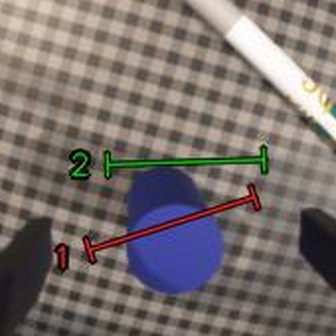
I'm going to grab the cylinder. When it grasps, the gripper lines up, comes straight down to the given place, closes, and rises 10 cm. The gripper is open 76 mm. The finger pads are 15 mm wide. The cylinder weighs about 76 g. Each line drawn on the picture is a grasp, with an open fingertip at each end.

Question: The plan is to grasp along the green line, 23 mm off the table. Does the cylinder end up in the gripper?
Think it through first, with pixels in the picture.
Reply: Open fingertips: (107, 164) and (264, 159)
Way in: clear.
The fingers overlap it by 52 mm from their tips.
They only catch its edge, so the first finger pushes it aside.
Answer: No
